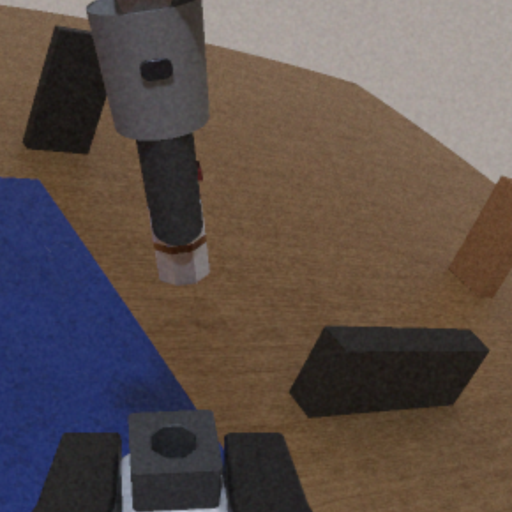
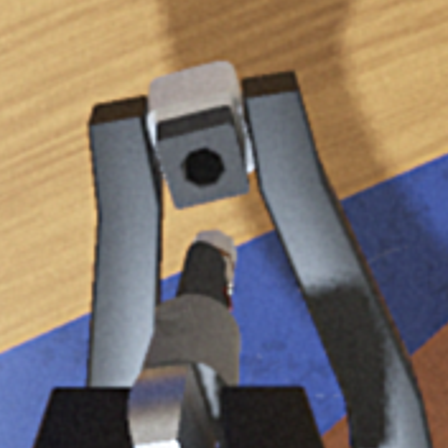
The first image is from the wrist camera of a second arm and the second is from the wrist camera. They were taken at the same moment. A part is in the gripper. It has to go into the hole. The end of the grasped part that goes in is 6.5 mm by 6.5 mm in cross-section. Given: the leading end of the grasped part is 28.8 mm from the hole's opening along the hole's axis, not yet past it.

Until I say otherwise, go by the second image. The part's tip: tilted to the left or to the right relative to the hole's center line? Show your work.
Tip at (213, 247)
30 mm back along its center line: (190, 377)
If it were straight, that would be at (220, 371)
The difference has a component of 30.8 px to the left
At about 8.14 px/mm, that's 30.8 / 8.14 = 3.8 mm
Its back end leans asin(3.8 / 30) = 7° that way, so its tip points to the right
Answer: right

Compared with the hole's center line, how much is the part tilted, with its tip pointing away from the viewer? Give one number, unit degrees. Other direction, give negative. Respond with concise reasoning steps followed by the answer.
If it were straight, the part would be seen about 30° from end-on
It's seen about 32° from end-on
Its back end leans 32 - 30 = 2° away from the viewer, so its tip points toward the viewer
Answer: -2

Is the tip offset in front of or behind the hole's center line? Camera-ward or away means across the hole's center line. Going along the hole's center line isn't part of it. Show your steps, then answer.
The second image: tip at (213, 247), hole at (203, 167)
The first image: tip at (183, 272), hole at (173, 440)
Let g be the gap along the axis, d the offset away from the second image's camera, and s the offset to the right in the second image
s ≈ 0.9 mm
In the second image it looks 11.6 mm out along the axis: 0.44 g + 0.9 d = 11.6
In the first image it looks 21.6 mm out along the axis: 0.72 g - 0.69 d - 0.08 s = 21.6
Solving: g = 28.9 mm, d = -1.2 mm
Answer: in front

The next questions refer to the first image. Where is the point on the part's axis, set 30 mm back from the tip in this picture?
(150, 46)

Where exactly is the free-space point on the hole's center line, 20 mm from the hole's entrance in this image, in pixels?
(175, 332)

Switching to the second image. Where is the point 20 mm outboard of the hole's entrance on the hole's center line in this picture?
(206, 225)

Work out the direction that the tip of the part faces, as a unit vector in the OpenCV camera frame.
[0.14, -0.62, 0.77]

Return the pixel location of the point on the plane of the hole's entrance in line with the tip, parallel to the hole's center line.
(207, 161)

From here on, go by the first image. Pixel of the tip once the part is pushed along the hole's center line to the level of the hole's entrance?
(180, 435)
